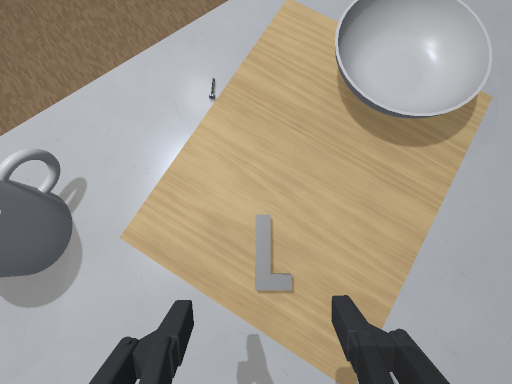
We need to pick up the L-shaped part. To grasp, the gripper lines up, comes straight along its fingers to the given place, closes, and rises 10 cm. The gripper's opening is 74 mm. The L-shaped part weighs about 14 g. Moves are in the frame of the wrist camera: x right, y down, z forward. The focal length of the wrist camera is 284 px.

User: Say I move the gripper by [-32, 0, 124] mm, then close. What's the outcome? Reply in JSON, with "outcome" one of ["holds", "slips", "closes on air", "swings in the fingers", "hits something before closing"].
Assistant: {"outcome": "hits something before closing"}
